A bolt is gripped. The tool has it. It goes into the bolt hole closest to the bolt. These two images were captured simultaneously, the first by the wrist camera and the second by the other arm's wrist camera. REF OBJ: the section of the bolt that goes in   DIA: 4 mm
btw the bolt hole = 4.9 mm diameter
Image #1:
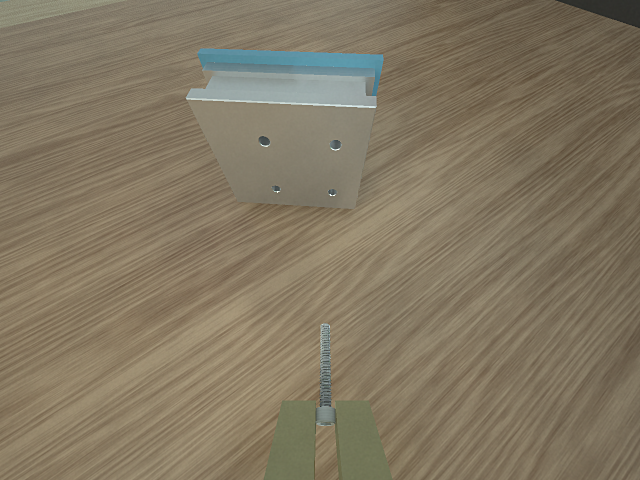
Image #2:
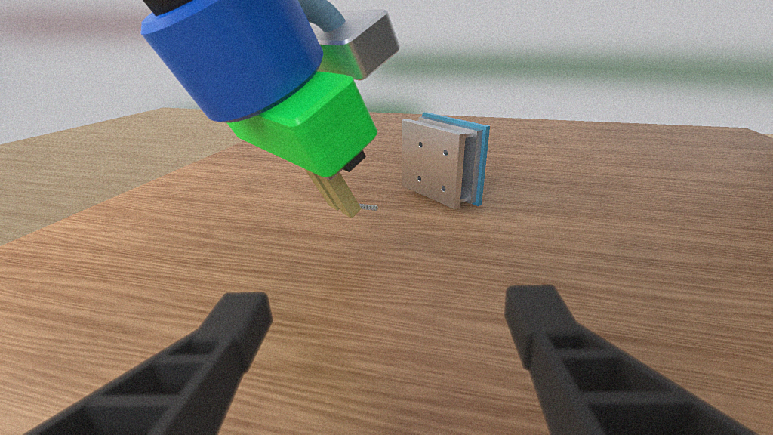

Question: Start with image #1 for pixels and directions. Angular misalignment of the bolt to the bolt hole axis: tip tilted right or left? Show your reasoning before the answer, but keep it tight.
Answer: Tip at (325, 325)
30 mm back along its center line: (325, 417)
If it were straight, that would be at (319, 418)
The difference has a component of 5.9 px right
At about 3.11 px/mm, that's 5.9 / 3.11 = 1.9 mm
Its back end leans asin(1.9 / 30) = 4° that way, so its tip points left
So: Left

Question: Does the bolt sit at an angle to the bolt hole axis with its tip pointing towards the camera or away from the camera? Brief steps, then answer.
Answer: If it were straight, the bolt would be seen about 82° from end-on
It's seen about 61° from end-on
Its back end leans 82 - 61 = 21° towards the camera, so its tip points away from the camera
So: Away

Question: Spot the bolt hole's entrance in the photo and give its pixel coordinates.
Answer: (332, 192)

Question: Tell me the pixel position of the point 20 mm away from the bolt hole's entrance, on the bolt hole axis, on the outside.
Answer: (330, 223)

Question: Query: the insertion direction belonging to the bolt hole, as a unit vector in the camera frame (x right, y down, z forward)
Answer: [0.08, -0.88, 0.47]

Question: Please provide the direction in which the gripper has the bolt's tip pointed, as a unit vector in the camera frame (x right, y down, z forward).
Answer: [0.01, -0.65, 0.76]

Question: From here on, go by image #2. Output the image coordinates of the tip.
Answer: (376, 208)

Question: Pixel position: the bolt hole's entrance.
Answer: (443, 188)

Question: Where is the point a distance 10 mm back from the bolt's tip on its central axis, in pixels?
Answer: (366, 207)

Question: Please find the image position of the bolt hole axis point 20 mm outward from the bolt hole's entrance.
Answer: (425, 193)

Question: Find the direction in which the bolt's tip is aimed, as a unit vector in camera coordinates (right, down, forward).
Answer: [0.72, 0.06, 0.70]

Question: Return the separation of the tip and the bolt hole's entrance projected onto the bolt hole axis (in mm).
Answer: 69.0

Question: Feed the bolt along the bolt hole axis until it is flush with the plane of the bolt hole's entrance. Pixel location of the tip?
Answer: (444, 188)

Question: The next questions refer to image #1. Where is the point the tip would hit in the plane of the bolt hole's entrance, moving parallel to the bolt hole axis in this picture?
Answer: (334, 191)
